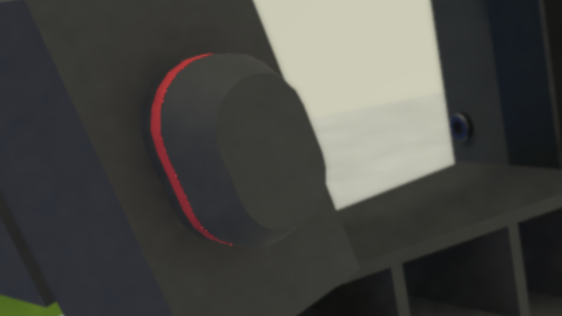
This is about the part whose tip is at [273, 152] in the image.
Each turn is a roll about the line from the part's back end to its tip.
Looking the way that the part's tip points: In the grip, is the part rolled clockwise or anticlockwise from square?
Clockwise
